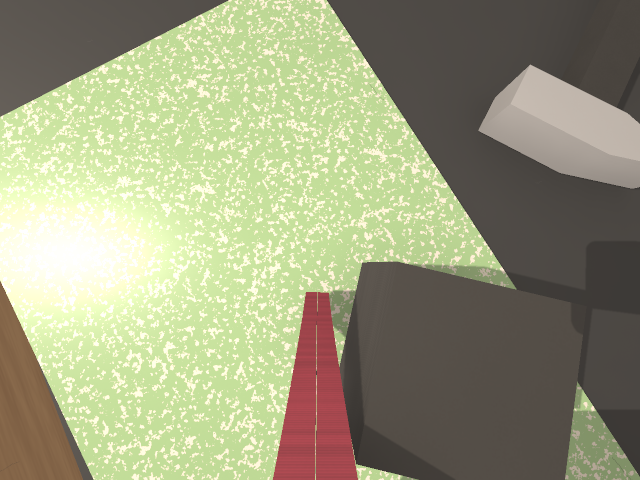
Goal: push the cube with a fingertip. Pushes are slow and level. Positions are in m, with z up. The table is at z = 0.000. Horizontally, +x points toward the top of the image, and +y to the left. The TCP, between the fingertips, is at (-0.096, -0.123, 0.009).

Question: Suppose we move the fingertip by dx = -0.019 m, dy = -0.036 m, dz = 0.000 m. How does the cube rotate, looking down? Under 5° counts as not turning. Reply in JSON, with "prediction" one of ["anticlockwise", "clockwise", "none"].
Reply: {"prediction": "anticlockwise"}

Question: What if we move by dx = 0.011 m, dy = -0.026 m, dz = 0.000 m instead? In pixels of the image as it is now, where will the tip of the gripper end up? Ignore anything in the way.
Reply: (365, 279)

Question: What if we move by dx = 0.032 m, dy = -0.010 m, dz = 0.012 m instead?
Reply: (338, 239)
